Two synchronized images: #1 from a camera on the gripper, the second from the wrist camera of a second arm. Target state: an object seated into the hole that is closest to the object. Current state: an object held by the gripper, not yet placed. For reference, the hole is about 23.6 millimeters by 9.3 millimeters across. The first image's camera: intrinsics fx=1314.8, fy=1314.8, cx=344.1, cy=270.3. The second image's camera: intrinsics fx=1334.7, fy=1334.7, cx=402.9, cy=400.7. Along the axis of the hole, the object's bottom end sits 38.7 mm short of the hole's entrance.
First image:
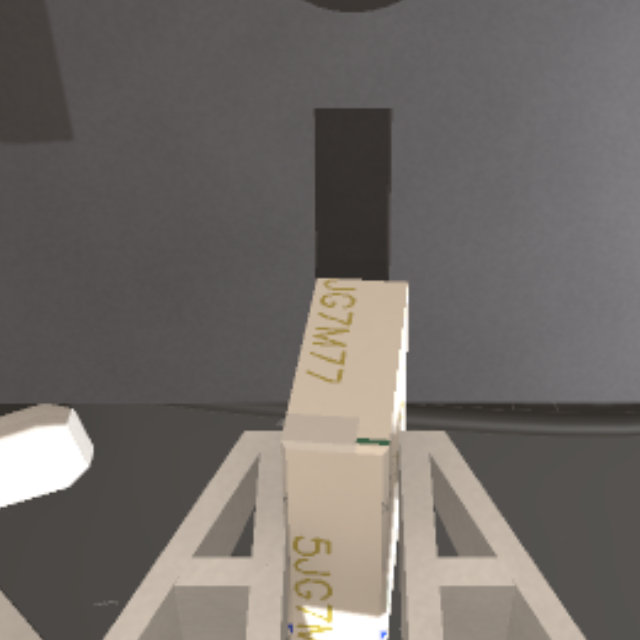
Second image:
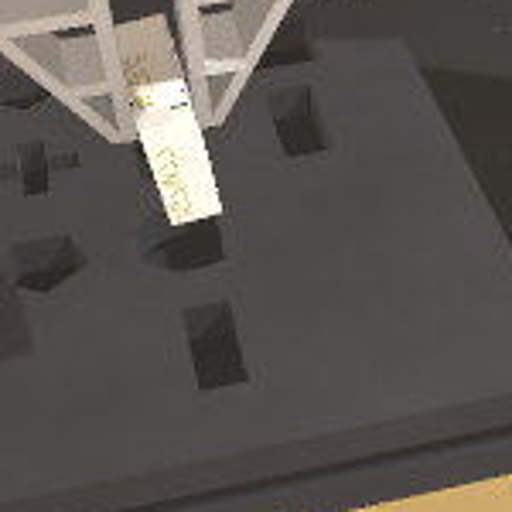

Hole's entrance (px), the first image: [352, 201]
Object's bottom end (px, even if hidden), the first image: [362, 376]
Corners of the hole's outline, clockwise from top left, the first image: [312, 108], [392, 108], [389, 287], [315, 287]
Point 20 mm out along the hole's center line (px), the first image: [354, 275]
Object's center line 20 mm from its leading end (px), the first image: [340, 523]
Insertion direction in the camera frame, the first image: [0.00, -0.45, 0.89]
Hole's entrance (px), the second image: [214, 344]
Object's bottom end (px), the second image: [186, 176]
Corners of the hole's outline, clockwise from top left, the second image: [181, 309], [229, 300], [250, 380], [199, 391]
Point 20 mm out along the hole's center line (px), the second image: [198, 260]
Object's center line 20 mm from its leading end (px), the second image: [154, 80]
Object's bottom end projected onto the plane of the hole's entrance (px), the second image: [219, 348]
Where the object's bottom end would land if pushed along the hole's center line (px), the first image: [357, 211]

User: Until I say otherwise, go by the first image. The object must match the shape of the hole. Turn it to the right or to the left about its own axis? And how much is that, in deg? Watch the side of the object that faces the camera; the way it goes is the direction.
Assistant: 0°

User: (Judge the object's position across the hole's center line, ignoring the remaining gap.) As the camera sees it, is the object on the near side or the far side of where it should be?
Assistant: the far side
